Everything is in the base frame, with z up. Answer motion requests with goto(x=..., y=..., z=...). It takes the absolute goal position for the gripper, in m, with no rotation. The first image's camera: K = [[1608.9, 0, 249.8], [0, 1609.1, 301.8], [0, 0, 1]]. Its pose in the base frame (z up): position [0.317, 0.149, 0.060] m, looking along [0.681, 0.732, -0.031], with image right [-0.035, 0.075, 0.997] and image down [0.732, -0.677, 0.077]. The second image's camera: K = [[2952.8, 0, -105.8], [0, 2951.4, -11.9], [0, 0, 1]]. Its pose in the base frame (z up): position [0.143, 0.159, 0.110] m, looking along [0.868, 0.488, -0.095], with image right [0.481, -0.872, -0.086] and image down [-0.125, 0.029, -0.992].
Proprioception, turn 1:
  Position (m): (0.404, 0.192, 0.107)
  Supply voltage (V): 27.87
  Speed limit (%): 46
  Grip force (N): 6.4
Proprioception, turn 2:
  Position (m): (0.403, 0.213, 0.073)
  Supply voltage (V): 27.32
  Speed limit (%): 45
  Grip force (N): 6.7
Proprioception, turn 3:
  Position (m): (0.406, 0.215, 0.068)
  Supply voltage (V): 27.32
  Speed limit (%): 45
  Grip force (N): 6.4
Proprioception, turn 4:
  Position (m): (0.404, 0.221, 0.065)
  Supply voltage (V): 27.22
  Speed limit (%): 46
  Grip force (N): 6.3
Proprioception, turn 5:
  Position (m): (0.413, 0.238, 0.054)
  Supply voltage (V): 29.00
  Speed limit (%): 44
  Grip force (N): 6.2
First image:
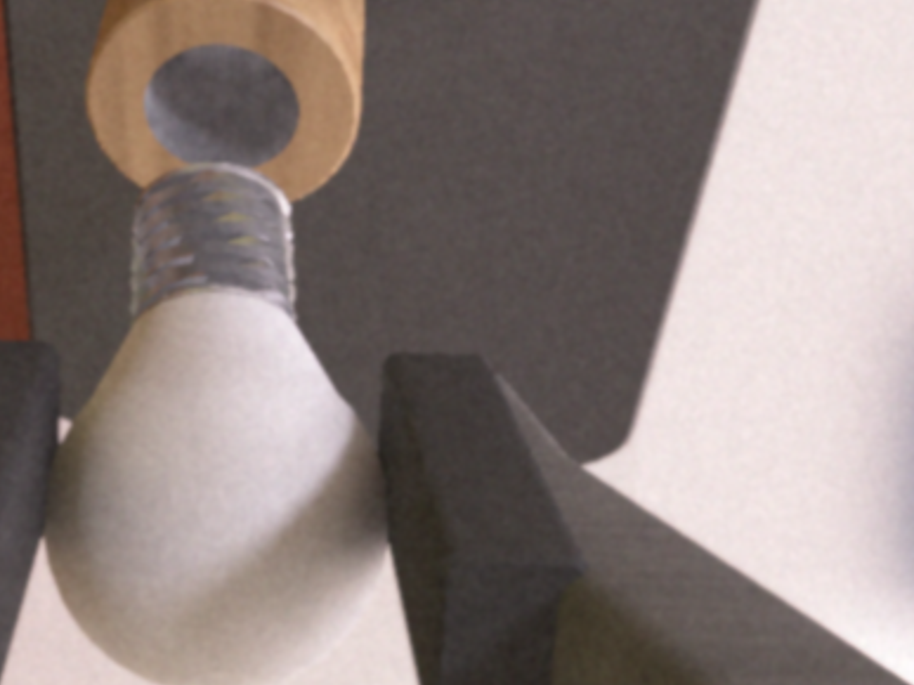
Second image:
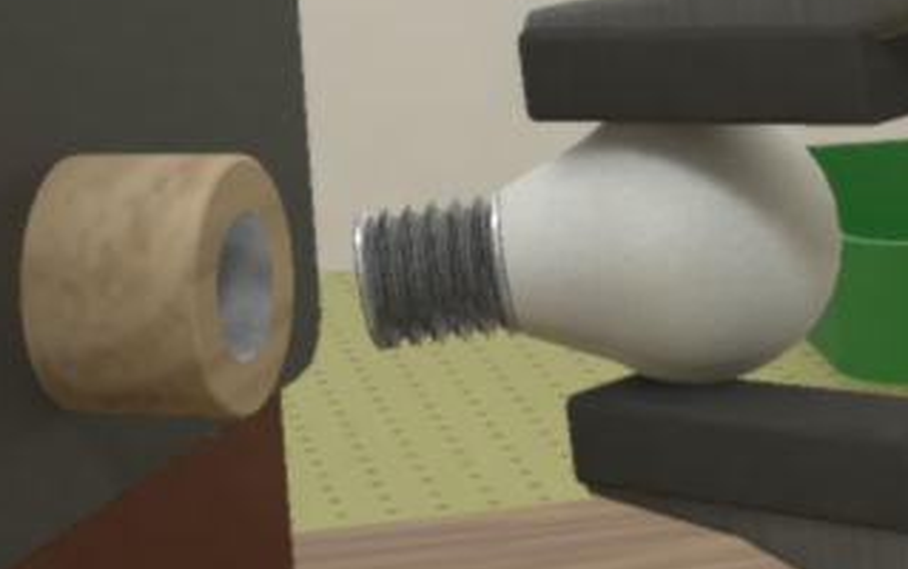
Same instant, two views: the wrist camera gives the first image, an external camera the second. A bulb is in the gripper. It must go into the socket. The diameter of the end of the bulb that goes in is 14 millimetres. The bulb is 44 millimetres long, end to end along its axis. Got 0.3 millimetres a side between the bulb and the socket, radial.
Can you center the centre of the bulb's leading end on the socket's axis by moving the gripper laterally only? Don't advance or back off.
goto(x=0.411, y=0.238, z=0.054)
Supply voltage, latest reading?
29.00 V
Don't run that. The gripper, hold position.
goto(x=0.413, y=0.238, z=0.054)
